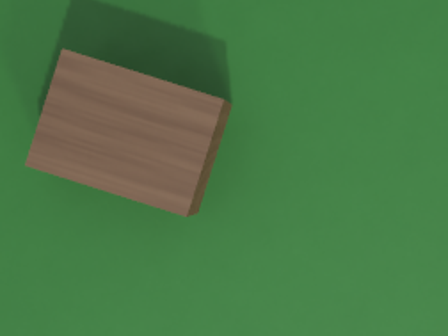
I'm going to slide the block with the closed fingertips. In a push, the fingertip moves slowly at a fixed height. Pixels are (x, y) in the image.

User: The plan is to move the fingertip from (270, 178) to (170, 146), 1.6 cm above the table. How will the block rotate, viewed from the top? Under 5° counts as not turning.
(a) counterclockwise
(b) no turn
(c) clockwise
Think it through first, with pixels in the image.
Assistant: In the image, it goes mostly left.
The center of mass is at (132, 133).
The push's line passes through the center of mass.
Pushing left, through the center of mass, slides it with almost no turn.
Answer: b
